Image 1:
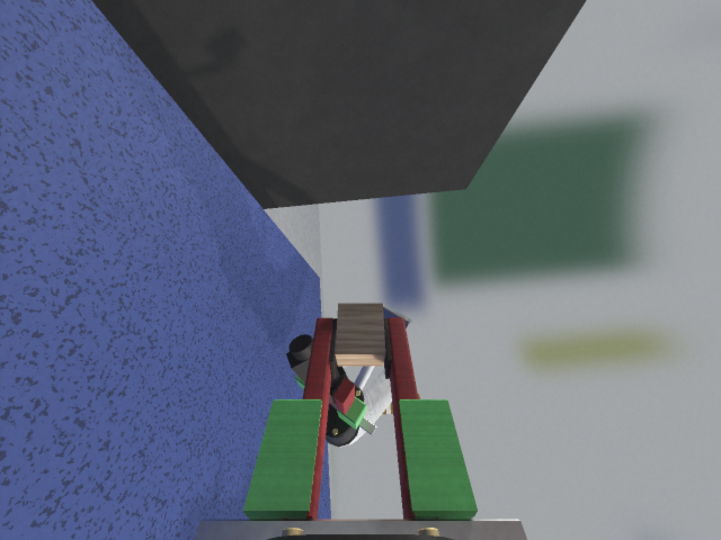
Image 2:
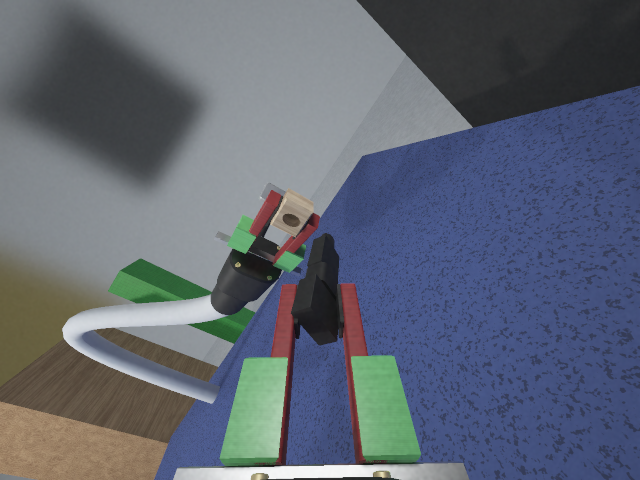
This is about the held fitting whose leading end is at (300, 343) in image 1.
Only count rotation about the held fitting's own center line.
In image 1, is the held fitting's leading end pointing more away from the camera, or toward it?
toward

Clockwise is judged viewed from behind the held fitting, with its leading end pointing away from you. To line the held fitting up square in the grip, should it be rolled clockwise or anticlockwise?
clockwise
